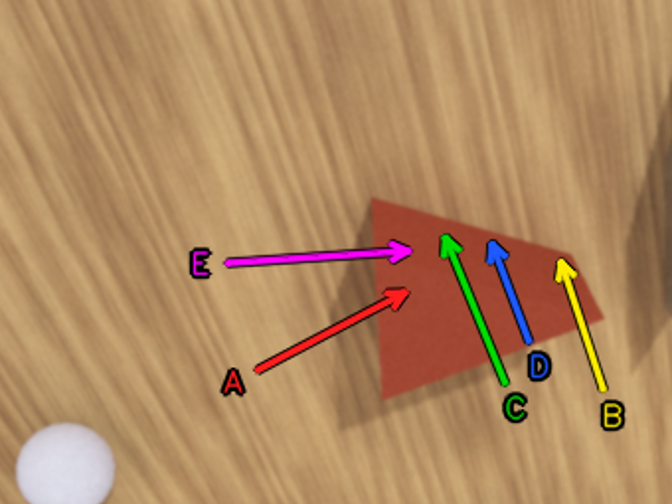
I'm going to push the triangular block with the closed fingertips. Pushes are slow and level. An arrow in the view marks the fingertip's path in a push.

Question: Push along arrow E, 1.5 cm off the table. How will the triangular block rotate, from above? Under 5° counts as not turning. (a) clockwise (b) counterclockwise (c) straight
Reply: a
